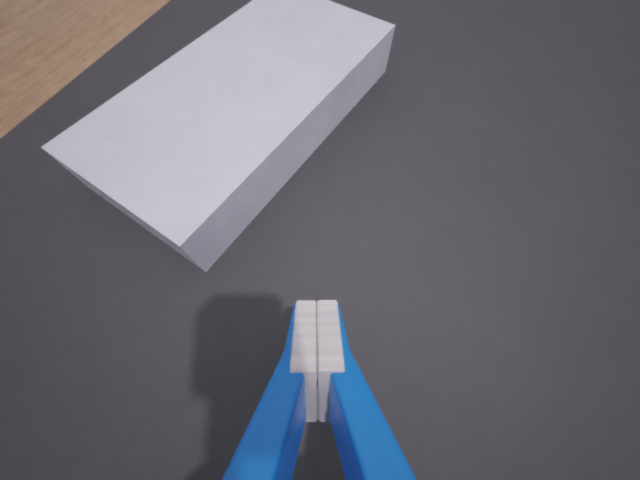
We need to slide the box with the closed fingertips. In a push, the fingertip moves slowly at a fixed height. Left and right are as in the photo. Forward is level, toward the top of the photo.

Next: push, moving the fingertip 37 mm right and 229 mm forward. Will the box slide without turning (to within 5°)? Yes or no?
No

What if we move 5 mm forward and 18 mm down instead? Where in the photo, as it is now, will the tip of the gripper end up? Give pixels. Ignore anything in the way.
(316, 319)

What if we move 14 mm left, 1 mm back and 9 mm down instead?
(288, 328)
